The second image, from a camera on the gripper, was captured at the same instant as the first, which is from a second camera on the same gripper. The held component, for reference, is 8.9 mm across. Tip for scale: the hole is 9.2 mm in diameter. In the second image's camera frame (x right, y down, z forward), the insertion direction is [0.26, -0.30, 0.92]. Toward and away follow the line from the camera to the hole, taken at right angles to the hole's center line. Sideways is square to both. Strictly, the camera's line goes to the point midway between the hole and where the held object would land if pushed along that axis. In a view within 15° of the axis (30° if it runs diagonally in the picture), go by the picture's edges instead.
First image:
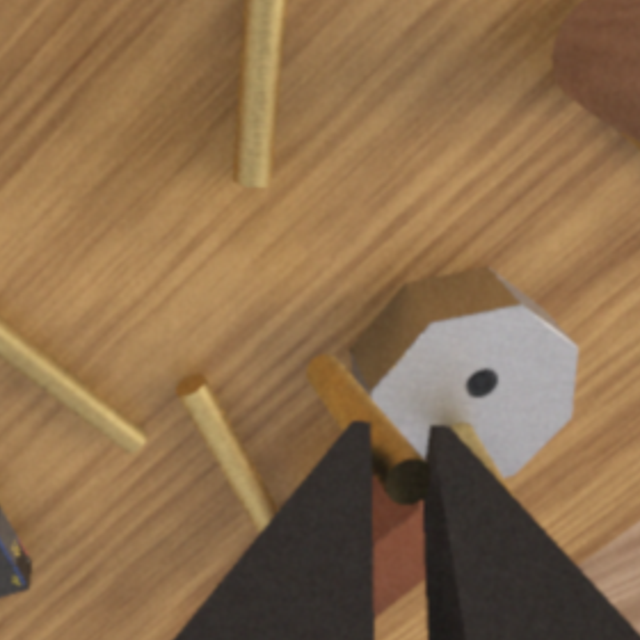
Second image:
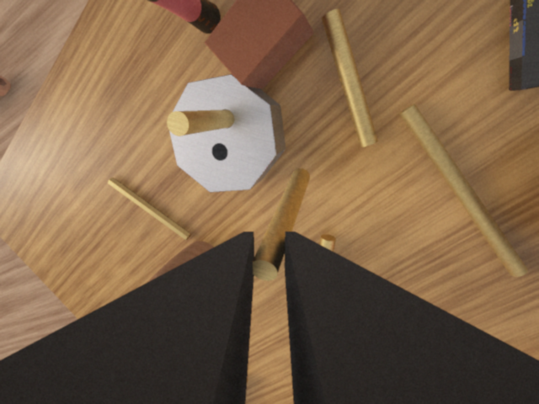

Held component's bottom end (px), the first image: (324, 372)
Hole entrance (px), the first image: (482, 383)
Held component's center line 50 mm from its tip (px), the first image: (386, 451)
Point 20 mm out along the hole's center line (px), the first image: (512, 427)
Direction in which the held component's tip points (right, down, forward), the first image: [-0.25, -0.34, 0.91]
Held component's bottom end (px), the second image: (301, 176)
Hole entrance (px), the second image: (219, 152)
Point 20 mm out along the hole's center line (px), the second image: (201, 158)
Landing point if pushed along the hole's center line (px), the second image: (301, 175)
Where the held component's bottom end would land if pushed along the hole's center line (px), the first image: (321, 366)

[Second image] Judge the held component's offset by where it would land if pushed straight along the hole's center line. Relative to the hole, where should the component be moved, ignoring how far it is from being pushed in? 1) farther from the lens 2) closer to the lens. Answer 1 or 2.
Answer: 1

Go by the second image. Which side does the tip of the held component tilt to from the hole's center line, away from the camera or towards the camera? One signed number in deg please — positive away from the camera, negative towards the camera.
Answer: -9

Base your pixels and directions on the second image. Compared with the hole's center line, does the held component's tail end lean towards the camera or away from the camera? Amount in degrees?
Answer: Away, 9°
